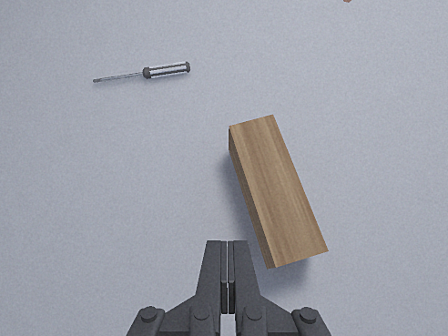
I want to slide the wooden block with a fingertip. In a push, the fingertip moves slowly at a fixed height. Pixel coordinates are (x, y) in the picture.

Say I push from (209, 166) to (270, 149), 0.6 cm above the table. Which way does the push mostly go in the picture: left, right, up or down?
right

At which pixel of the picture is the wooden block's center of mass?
(269, 191)

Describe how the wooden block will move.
It slides, and turns clockwise by about 20° (seen from above).
